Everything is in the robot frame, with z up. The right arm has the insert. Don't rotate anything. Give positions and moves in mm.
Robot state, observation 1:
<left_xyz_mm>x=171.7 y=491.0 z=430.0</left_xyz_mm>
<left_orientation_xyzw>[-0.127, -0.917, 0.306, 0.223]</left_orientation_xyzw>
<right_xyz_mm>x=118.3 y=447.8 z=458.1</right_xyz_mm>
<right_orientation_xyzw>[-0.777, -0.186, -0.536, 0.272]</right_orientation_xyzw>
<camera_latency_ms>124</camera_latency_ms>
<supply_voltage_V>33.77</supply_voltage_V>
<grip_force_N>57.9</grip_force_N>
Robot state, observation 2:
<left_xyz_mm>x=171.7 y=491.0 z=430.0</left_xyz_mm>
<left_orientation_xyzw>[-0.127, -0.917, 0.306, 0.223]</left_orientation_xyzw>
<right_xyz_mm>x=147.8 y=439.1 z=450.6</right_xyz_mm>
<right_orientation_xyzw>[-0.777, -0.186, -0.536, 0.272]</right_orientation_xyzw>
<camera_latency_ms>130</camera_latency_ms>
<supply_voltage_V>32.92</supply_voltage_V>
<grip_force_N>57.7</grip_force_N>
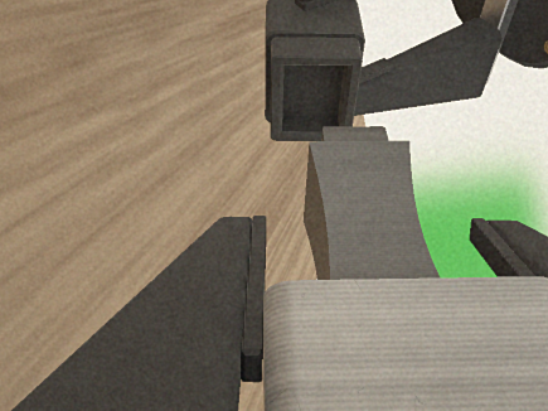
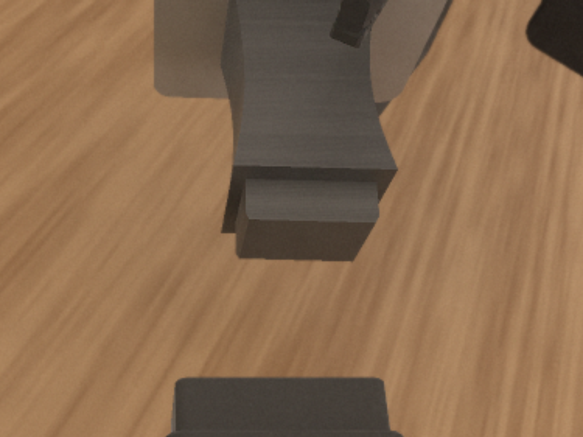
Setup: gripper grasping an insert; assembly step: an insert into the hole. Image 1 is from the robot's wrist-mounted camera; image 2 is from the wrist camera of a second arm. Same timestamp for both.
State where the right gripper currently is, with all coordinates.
x=147.8 y=439.1 z=450.6

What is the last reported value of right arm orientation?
[-0.777, -0.186, -0.536, 0.272]
